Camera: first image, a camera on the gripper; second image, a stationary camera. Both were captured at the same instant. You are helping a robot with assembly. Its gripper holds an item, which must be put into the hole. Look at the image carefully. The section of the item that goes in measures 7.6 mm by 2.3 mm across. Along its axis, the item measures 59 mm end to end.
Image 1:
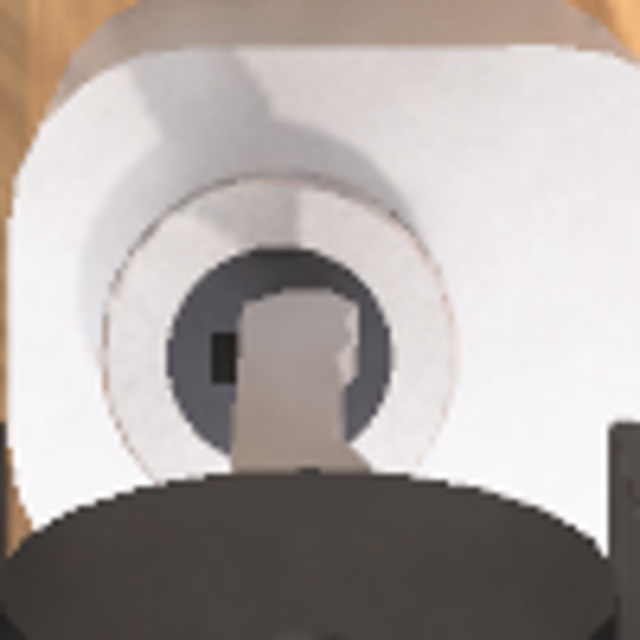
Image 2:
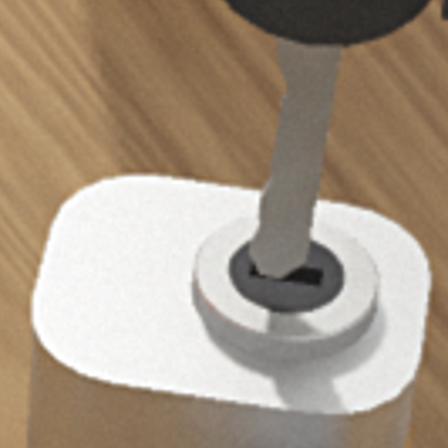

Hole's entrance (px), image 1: (279, 357)
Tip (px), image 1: (308, 309)
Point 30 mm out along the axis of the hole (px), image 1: (289, 491)
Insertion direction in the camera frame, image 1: [-0.03, -0.07, 1.00]
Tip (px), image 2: (271, 270)
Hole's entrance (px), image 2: (286, 273)
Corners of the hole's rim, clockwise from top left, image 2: (252, 259), (323, 270), (320, 287), (249, 276)
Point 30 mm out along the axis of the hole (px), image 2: (311, 69)
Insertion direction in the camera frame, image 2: [-0.04, 0.75, 0.66]
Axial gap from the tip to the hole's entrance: 3 mm
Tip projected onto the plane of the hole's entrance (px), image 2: (268, 292)
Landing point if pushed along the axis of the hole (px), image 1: (307, 297)

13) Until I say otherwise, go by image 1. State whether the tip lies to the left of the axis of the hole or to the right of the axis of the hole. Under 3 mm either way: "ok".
ok

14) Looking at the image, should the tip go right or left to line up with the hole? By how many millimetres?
Left, 2 mm

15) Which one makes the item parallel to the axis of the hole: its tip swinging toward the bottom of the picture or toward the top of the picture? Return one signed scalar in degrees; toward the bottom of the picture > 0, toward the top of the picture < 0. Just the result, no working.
5

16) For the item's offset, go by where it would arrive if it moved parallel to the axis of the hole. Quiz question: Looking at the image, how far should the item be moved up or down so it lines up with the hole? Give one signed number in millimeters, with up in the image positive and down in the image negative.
-4 mm

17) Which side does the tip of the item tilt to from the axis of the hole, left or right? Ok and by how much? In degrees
Right, 1°

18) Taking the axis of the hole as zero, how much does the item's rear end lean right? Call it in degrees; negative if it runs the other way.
-1
